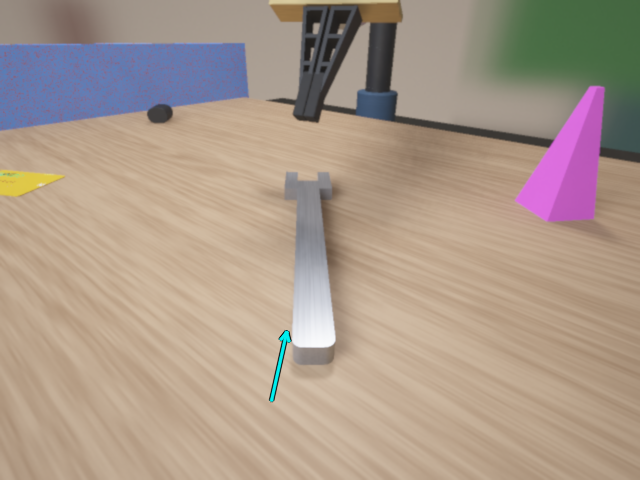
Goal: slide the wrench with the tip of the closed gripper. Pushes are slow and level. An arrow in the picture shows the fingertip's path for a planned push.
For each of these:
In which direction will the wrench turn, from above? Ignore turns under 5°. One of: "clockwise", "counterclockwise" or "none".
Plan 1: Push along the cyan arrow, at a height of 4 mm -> none
